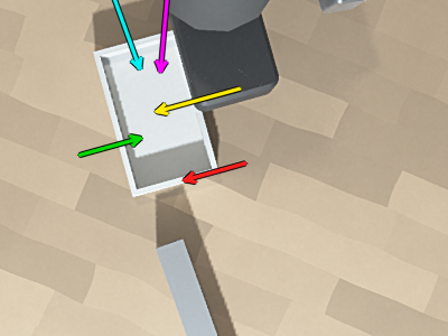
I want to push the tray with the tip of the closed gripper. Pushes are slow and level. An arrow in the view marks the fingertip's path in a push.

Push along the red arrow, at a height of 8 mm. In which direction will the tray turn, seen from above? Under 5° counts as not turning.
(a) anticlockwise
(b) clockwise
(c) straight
b
